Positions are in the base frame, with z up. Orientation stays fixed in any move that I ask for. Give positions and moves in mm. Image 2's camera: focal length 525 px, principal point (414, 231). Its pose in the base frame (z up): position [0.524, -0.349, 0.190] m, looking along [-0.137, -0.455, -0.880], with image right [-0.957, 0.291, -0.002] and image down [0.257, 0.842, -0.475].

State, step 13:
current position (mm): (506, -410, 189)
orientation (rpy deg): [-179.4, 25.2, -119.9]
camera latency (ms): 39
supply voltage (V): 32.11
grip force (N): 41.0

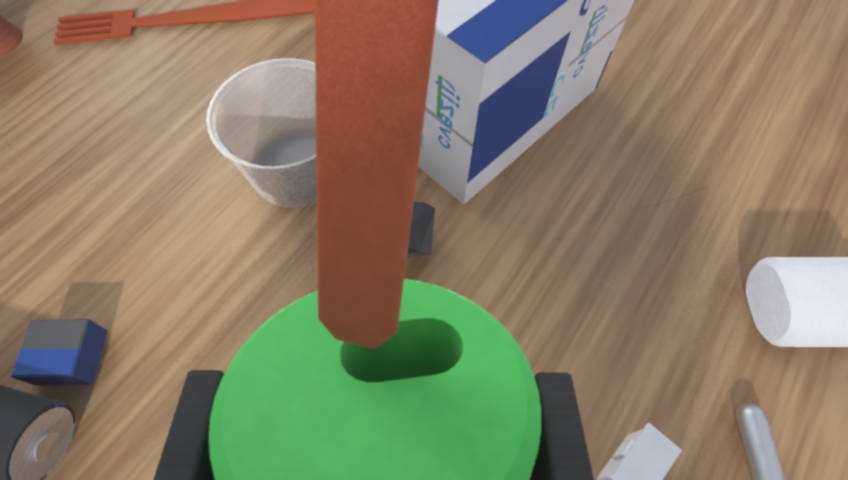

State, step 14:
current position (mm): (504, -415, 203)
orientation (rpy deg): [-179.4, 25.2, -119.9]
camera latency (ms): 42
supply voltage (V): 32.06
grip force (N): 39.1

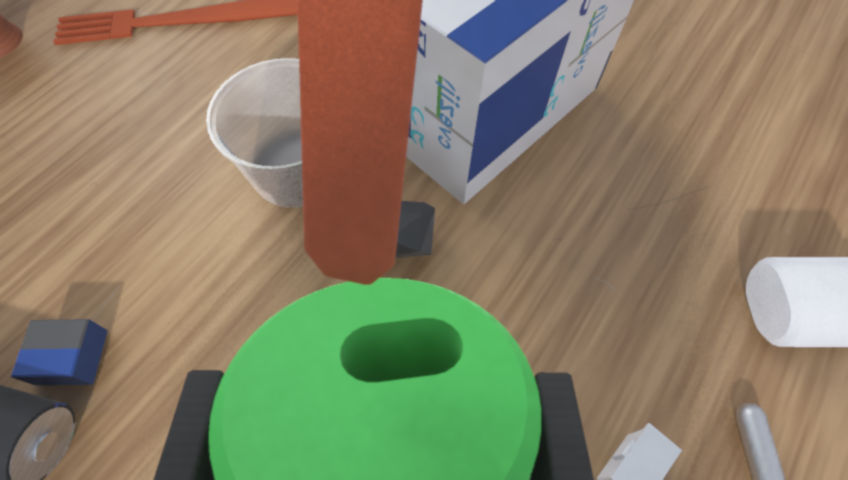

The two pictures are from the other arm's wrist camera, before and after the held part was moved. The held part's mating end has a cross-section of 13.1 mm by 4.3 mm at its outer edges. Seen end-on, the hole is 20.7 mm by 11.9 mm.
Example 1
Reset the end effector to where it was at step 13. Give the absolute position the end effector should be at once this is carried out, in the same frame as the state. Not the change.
(506, -410, 189)
